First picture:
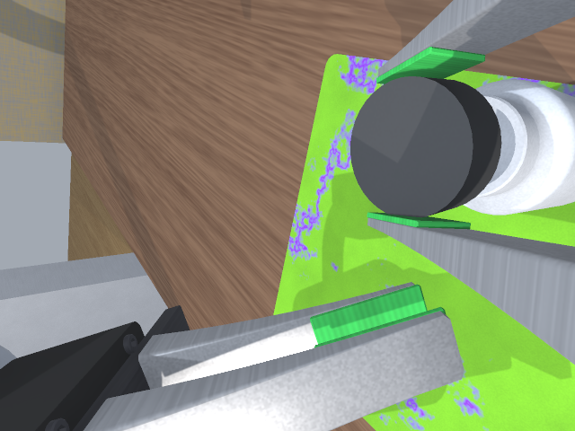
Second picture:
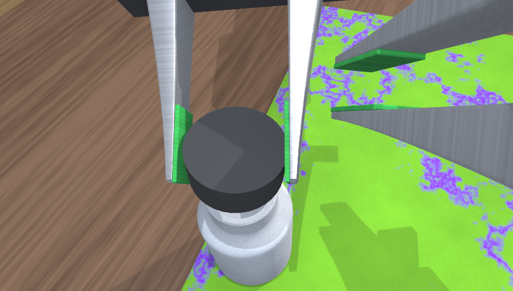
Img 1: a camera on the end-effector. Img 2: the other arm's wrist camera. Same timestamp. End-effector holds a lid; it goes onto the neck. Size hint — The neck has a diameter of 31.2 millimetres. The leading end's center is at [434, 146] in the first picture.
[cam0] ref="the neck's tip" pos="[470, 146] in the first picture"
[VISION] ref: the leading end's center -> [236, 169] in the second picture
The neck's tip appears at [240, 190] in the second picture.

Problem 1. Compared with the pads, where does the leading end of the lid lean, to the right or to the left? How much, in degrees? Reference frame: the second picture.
9 degrees left
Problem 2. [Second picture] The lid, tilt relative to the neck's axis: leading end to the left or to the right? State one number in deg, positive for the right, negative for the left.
-5
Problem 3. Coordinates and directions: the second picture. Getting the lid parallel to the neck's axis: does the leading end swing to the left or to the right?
right
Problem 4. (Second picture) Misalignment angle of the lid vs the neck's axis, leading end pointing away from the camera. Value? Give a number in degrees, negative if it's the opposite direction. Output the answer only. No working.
+2
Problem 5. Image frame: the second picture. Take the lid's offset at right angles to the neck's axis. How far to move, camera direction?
1.2 mm away from the camera.
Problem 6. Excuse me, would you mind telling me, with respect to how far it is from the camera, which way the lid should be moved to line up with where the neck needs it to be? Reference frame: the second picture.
Farther from the camera
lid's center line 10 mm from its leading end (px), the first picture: [414, 148]
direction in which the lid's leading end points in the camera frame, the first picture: [0.77, -0.17, 0.62]
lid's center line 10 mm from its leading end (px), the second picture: [235, 154]
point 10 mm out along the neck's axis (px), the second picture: [237, 178]
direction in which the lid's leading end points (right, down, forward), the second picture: [-0.03, 0.58, 0.82]
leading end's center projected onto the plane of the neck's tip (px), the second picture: [241, 192]
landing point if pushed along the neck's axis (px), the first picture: [466, 148]
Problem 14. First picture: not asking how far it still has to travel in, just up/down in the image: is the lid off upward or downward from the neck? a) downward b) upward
a
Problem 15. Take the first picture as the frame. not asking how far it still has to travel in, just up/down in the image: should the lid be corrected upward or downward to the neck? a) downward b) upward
b
